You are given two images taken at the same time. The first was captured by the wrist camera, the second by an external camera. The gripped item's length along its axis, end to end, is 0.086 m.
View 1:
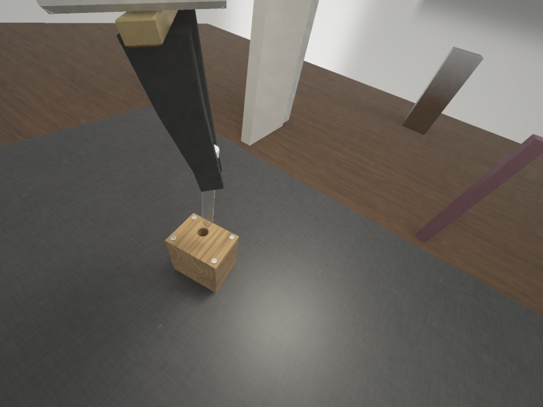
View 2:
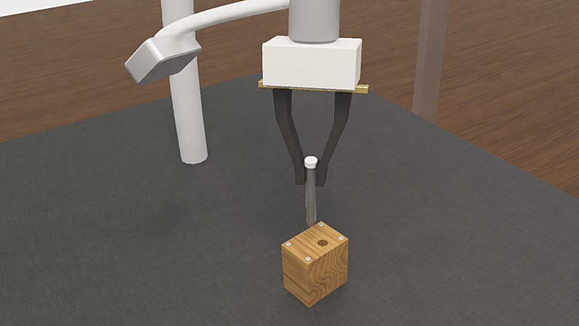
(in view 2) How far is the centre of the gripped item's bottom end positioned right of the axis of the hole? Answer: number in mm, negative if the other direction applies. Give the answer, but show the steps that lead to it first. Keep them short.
Tip at (311, 226), hole at (322, 242)
Gap along the axis ≈ 24.0 mm
Pushed straight in, it lands at (311, 244)
Its miss has a component of 11.3 px left
Scale that way ≈ 0.93 px/mm
Offset = 11.3 / 0.93 = 12.2 mm
So: -12.2
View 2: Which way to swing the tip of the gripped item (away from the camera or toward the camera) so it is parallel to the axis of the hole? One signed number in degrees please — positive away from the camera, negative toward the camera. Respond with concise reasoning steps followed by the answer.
If it were straight, the gripped item would be seen about 51° from end-on
It's seen about 48° from end-on
Its upper end leans 51 - 48 = 3° toward the camera, so its tip points away from the camera
So: -3
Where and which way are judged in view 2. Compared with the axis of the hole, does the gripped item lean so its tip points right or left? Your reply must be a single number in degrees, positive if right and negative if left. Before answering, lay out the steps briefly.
Tip at (311, 226)
50 mm back along its center line: (310, 189)
If it were straight, that would be at (310, 187)
The difference has a component of 0.8 px right
At about 1.0 px/mm, that's 0.8 / 1.0 = 0.8 mm
Its upper end leans asin(0.8 / 50) = 1° that way, so its tip points left
So: -1
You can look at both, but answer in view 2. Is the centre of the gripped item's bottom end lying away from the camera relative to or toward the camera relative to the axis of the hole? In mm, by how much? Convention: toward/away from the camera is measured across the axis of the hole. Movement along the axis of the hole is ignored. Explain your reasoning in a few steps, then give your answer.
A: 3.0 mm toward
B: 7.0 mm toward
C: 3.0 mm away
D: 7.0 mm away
View 2: tip at (311, 226), hole at (322, 242)
View 1: tip at (207, 226), hole at (202, 231)
Let g be the gap along the axis, d the offset away from view 2's camera, and s the offset to the right in view 2
s ≈ -12.2 mm
In view 2 it looks 16.2 mm out along the axis: 0.76 g + 0.65 d + 0.01 s = 16.2
In view 1 it looks 4.4 mm across the axis (right is positive): -0.99 d - 0.12 s = 4.4
Solving: g = 24.0 mm, d = -3.0 mm
So: A
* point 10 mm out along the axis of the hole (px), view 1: (202, 226)
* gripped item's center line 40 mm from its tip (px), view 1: (208, 196)
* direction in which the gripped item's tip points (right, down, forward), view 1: [-0.23, 0.69, 0.69]
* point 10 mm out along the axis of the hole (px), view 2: (322, 235)
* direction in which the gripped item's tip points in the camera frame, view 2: [0.02, 0.82, 0.57]
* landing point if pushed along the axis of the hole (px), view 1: (208, 240)
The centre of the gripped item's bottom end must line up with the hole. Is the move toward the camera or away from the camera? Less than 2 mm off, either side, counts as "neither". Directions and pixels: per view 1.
away
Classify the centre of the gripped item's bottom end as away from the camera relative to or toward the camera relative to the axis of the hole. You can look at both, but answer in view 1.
toward
